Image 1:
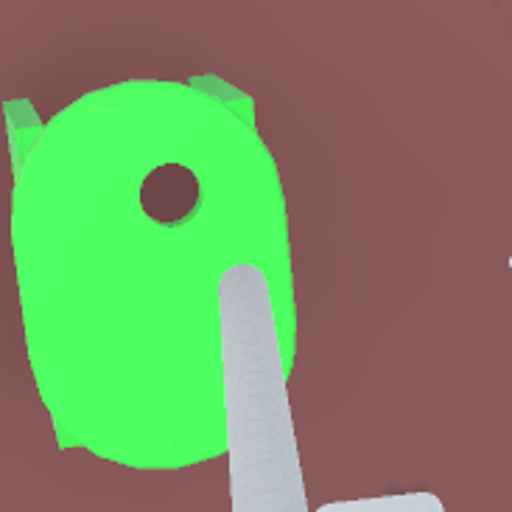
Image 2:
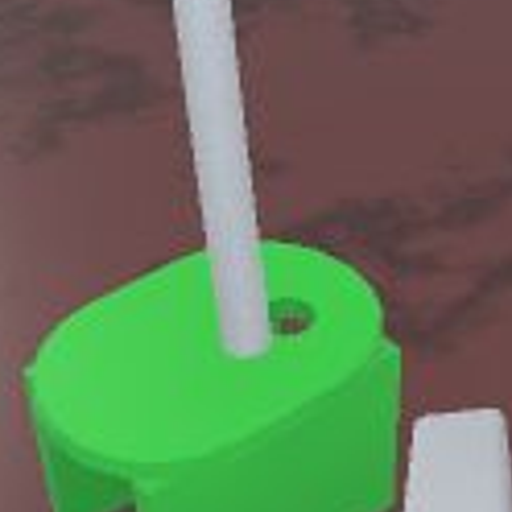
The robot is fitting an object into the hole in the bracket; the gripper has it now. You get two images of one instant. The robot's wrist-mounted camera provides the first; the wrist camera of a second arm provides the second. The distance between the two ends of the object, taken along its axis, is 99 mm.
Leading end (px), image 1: [243, 288]

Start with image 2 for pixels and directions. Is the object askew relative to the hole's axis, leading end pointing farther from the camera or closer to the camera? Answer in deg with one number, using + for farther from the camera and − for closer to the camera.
-6.9

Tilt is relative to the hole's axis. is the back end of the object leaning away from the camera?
yes
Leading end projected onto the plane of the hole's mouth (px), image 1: [234, 278]
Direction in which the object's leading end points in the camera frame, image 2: [0.03, 0.82, 0.58]

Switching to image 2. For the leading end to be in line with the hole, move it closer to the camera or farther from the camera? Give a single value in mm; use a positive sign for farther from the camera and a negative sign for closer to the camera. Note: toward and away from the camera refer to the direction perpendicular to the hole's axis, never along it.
10.7

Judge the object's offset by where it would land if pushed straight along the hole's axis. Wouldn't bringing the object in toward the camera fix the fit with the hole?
No
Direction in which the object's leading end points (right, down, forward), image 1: [0.00, -0.30, 0.95]
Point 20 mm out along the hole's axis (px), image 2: [283, 171]
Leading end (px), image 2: [247, 342]
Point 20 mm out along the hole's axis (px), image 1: [199, 227]

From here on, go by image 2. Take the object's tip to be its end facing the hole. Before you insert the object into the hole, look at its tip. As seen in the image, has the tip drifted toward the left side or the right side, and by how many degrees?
The right side, 4.9 degrees

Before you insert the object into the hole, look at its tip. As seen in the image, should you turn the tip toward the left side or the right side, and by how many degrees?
The left side, 4.9 degrees
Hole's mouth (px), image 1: [171, 195]
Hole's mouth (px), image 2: [286, 316]
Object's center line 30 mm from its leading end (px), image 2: [211, 82]
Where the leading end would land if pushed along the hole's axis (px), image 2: [249, 380]
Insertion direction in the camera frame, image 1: [-0.14, -0.29, 0.95]

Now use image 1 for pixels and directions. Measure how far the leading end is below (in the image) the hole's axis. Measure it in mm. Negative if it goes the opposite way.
9.3

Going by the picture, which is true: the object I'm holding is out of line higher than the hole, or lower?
lower
